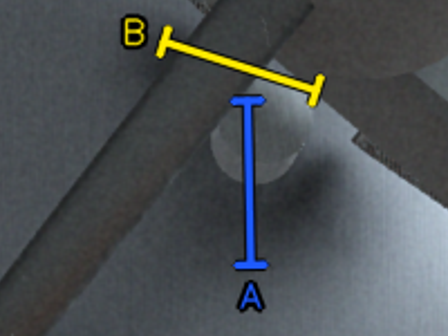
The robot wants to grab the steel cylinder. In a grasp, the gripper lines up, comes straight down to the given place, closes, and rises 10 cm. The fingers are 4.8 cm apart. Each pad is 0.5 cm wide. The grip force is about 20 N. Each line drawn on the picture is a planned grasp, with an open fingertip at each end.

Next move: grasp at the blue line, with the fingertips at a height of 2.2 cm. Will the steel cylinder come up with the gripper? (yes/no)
no
